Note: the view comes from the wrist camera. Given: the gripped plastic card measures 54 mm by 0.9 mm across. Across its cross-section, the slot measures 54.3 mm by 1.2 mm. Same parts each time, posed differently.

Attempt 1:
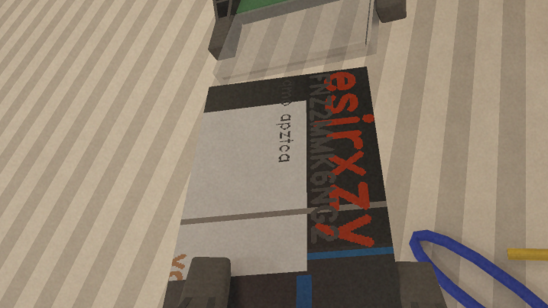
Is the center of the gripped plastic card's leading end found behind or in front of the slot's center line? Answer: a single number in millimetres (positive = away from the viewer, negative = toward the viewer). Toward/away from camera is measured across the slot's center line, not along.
0.0

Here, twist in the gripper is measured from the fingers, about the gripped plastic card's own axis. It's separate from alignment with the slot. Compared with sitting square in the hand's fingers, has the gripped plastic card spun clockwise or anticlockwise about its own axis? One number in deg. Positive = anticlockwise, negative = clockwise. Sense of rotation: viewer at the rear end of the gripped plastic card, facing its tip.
+11

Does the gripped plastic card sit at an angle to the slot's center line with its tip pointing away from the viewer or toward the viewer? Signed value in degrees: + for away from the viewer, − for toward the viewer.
+6

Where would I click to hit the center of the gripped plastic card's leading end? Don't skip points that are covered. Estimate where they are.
(286, 77)

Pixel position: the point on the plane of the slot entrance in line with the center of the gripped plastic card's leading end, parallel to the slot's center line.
(289, 64)

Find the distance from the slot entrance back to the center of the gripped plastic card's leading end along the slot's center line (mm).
6.2

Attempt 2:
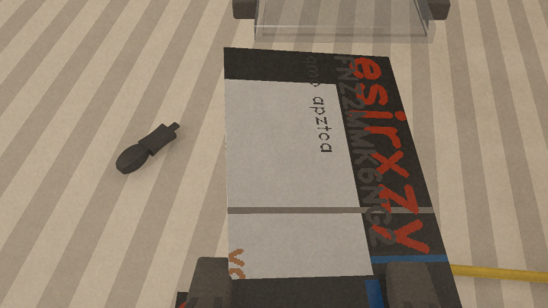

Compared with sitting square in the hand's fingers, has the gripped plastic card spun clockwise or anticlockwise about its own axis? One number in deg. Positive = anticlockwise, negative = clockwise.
-11

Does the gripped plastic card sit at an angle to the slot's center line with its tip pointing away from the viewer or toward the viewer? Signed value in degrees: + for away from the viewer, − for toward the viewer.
-13

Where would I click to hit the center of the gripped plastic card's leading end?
(308, 52)

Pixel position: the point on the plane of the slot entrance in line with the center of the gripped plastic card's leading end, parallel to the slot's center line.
(308, 36)

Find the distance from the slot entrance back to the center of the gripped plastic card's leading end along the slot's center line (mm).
9.4

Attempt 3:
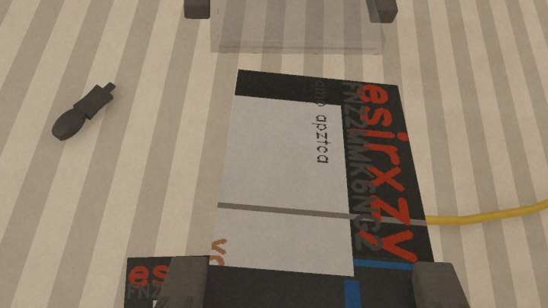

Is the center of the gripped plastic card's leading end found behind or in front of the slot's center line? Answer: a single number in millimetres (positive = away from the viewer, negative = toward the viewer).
+6.0

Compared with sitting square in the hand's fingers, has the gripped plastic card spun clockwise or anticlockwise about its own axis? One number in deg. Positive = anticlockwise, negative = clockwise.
-6

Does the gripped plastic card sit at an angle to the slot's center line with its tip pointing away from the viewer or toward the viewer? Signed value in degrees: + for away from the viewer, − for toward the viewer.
+11

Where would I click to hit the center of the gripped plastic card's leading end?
(318, 77)

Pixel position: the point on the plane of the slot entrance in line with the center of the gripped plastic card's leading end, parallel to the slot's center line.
(314, 57)

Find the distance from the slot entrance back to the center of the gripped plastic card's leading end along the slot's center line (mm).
9.3

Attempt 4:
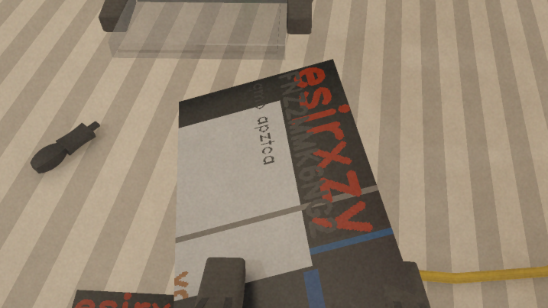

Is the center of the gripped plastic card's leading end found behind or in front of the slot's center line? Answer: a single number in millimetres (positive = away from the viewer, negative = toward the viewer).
+2.5

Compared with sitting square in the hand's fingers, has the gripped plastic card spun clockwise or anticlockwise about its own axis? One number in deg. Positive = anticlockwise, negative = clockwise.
+13

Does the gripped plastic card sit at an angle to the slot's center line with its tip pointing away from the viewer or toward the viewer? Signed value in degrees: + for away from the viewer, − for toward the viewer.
+3

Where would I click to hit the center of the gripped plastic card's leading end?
(255, 81)

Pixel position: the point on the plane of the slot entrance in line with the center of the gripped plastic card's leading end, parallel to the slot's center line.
(257, 68)

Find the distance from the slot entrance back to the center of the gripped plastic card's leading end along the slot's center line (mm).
6.7
